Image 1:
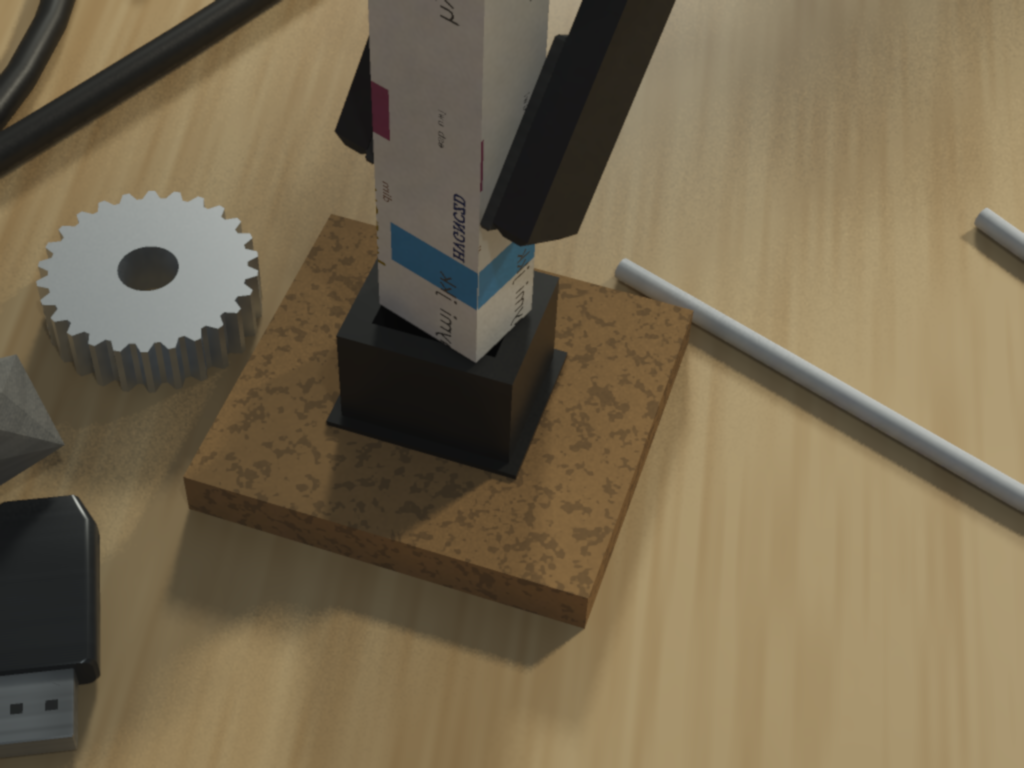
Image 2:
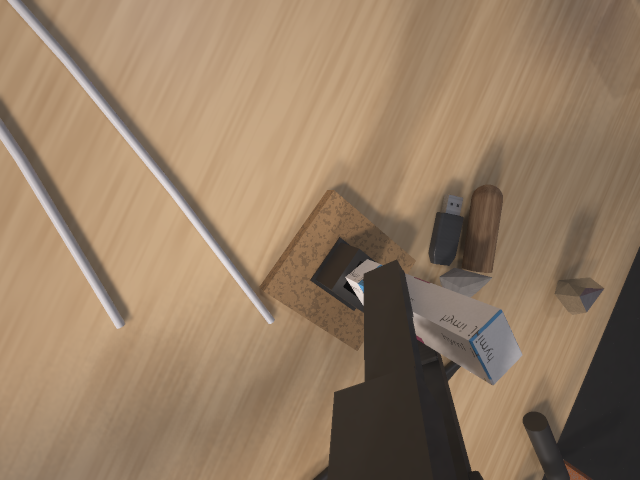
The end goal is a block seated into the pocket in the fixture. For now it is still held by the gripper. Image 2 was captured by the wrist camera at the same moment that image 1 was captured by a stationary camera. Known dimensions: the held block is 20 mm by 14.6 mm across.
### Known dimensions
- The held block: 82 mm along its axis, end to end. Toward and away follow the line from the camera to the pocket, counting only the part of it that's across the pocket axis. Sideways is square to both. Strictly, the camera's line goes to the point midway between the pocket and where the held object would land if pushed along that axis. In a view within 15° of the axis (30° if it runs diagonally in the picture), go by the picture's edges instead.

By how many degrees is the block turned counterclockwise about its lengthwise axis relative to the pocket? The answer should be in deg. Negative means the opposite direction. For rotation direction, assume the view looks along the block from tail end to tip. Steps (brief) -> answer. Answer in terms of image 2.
Across its tip, its midline runs from (355, 291) to (374, 274)
Matched to the pocket, that would run from (357, 294) to (372, 271)
So it's rolled about 19° clockwise
Answer: -19
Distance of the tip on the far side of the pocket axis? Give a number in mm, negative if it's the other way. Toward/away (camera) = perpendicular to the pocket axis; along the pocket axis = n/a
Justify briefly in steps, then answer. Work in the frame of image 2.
Image 2: tip at (365, 282), pocket at (366, 284)
Image 1: tip at (455, 308), pocket at (449, 306)
Let g be the gap along the axis, d the offset away from image 2's camera, and s the offset downward in image 2
s ≈ -0.5 mm
In image 2 it looks -0.8 mm out along the axis: 0.56 g + 0.83 d = -0.8
In image 1 it looks 1.0 mm across the axis (right is positive): -0.98 d + 0.18 s = 1.0
Solving: g = 0.2 mm, d = -1.1 mm
Answer: -1.1
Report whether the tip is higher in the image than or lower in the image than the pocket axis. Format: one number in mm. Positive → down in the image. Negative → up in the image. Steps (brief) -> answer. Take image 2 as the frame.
Tip at (365, 282), pocket at (366, 284)
Gap along the axis ≈ 0.2 mm
Pushed straight in, it lands at (364, 282)
Its miss has a component of 1.0 px up in the image
Scale that way ≈ 1.97 px/mm
Offset = 1.0 / 1.97 = 0.5 mm
Answer: -0.5
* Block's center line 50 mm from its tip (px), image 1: (457, 75)
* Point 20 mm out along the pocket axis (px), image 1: (450, 220)
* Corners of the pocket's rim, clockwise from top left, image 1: (405, 256), (526, 288), (495, 357), (371, 323)
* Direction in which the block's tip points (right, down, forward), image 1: [-0.03, 0.63, 0.77]
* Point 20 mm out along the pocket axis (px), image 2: (388, 295)
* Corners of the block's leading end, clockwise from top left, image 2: (346, 276), (366, 260), (383, 288), (363, 305)
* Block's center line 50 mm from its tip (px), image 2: (430, 315)
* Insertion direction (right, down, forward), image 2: [-0.39, -0.14, 0.91]
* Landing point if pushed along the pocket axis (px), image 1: (455, 309)
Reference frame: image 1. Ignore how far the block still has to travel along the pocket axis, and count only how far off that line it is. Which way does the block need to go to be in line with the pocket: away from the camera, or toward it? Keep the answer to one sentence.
It needs to go away from the camera.
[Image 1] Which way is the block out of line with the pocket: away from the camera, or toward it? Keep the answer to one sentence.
It is out of line toward the camera.
